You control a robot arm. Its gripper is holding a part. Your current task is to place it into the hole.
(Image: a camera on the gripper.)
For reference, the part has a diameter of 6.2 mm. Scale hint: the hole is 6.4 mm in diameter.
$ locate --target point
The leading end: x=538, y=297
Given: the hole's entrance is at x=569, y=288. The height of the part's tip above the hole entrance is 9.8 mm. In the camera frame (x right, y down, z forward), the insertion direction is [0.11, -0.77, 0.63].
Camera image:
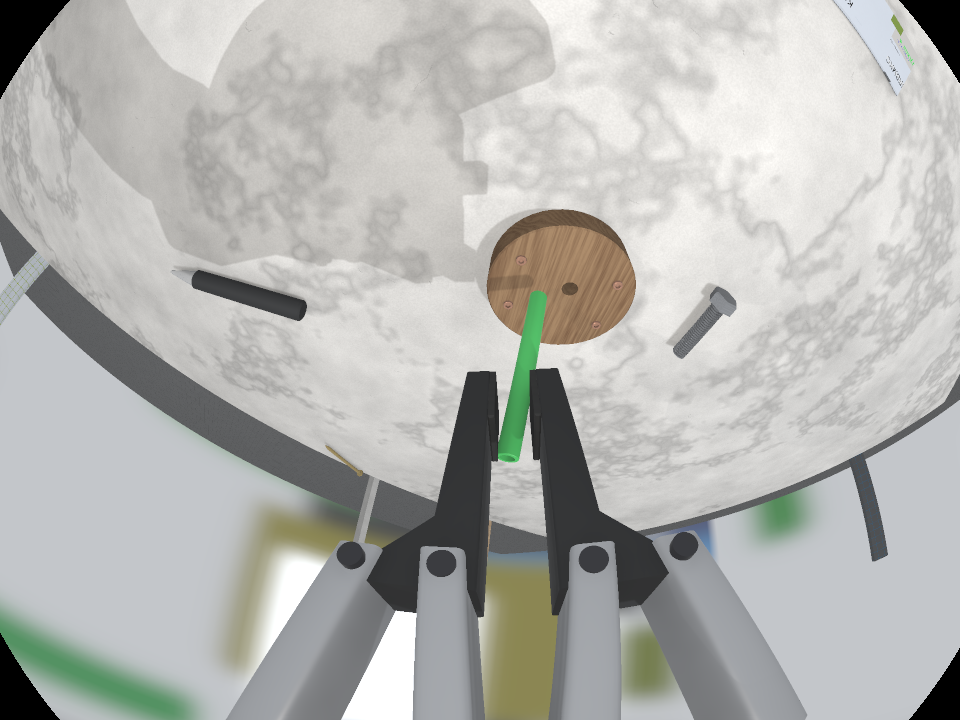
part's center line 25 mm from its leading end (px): x=528, y=350
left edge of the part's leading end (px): x=530, y=296
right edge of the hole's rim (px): x=578, y=288
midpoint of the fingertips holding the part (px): x=513, y=393
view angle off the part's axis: 43°
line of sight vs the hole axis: 38°
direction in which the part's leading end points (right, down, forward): [0.22, -0.80, 0.56]
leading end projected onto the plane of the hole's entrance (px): x=538, y=281
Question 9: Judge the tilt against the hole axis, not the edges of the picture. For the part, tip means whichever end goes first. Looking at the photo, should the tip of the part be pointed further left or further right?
It should be pointed further left.
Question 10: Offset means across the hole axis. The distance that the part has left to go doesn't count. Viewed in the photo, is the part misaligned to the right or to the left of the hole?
Left
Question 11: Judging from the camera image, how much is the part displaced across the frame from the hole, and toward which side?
12 mm toward the left
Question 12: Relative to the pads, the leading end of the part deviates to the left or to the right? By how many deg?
right, 12°
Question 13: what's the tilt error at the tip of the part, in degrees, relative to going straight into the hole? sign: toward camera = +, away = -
+3°
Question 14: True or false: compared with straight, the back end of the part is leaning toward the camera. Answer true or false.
false
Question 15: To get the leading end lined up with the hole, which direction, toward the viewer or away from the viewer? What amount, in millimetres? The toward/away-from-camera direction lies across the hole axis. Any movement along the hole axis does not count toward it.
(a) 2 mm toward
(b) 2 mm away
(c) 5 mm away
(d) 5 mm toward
c
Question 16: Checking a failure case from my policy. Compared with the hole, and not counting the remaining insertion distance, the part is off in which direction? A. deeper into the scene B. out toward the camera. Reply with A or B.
B
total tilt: 8°
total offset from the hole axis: 13 mm
